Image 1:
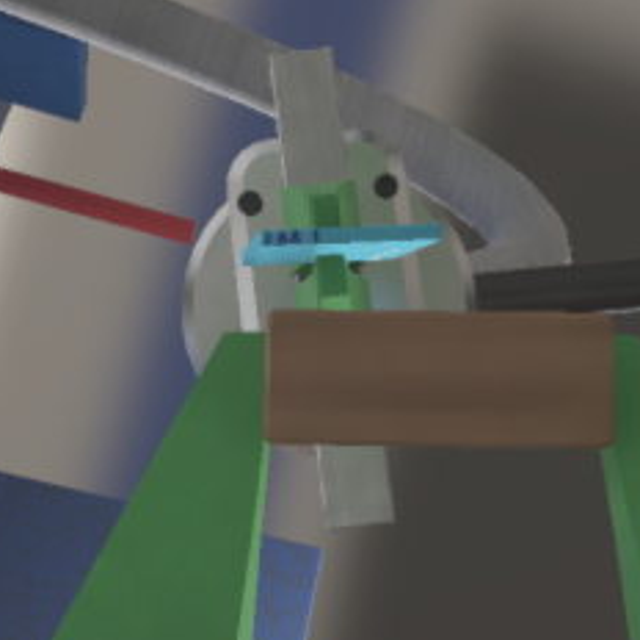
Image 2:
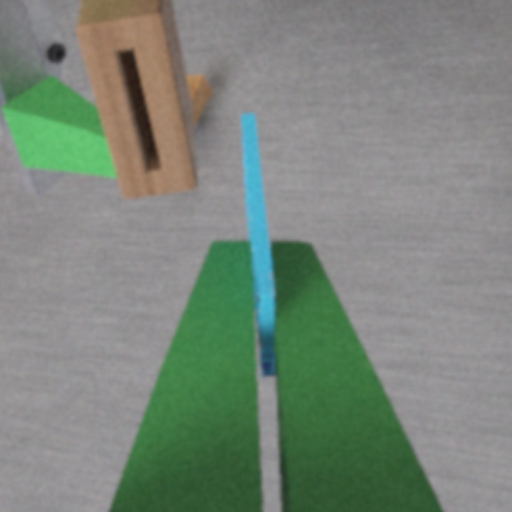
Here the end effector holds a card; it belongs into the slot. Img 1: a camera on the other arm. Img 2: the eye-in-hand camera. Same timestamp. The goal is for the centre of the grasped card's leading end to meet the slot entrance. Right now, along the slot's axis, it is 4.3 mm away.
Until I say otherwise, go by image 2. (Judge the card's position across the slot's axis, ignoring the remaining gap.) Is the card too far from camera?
Yes
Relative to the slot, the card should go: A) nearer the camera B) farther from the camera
A
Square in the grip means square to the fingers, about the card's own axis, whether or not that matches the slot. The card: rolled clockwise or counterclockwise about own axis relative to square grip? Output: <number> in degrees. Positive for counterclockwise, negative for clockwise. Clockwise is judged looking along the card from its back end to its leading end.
+3.6
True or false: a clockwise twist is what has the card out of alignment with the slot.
True
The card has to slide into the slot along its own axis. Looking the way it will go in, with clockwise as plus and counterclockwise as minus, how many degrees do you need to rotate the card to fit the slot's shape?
-4.1°
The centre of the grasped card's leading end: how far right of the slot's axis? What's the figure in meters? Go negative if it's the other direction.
+0.0173
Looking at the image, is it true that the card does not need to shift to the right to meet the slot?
Yes
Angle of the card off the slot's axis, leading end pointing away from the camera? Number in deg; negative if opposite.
-11.7
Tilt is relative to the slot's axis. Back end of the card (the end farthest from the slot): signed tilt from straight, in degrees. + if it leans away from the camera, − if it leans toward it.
11.7°
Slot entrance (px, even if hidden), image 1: (427, 366)
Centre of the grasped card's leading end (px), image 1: (353, 234)
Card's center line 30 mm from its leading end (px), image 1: (319, 255)
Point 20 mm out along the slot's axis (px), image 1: (421, 358)
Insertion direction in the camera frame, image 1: [0.01, -0.12, -0.99]
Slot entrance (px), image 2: (141, 115)
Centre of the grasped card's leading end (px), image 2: (250, 162)
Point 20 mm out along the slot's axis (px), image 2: (139, 195)
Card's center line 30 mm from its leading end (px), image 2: (266, 326)
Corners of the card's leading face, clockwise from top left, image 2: (241, 113), (254, 112), (257, 205), (246, 205)
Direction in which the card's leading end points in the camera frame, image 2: [-0.04, -0.75, 0.67]
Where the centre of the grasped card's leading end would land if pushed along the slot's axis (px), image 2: (247, 146)
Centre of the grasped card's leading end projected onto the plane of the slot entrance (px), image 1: (352, 232)
